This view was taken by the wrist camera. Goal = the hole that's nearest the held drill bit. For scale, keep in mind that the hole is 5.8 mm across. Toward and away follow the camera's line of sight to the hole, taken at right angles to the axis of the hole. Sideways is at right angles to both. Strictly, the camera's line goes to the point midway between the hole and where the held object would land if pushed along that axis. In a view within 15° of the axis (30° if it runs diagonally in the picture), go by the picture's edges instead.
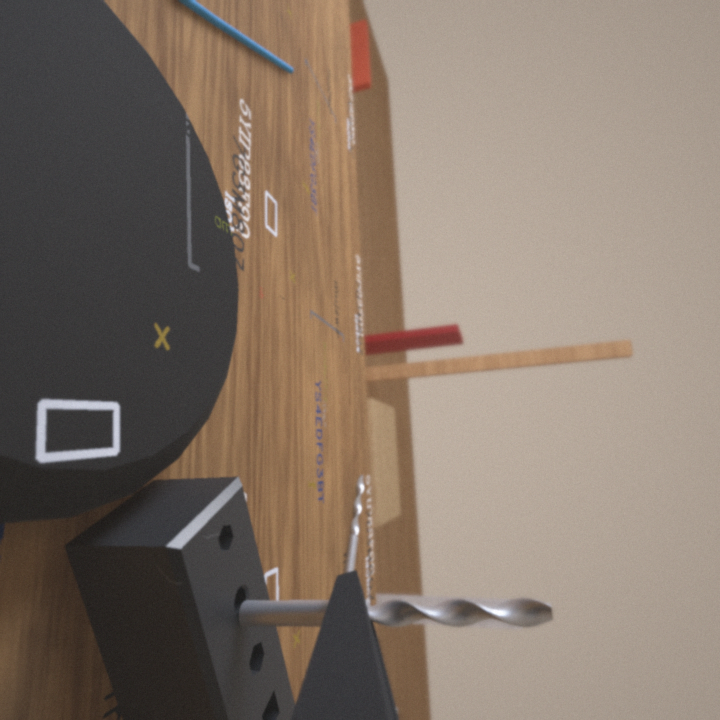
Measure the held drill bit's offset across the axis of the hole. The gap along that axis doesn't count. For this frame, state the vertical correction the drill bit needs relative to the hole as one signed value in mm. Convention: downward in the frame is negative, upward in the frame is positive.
+2.9 mm
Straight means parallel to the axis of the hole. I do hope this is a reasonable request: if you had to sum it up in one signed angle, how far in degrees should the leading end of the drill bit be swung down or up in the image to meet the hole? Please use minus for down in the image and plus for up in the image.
+3°
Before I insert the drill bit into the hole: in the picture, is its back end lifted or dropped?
Lifted
